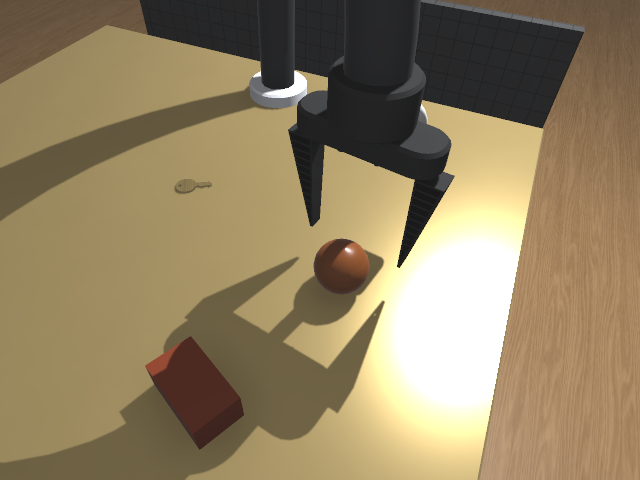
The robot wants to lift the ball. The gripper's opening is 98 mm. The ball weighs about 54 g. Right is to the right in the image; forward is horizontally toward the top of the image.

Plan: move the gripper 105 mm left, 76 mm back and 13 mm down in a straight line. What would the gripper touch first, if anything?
Nothing
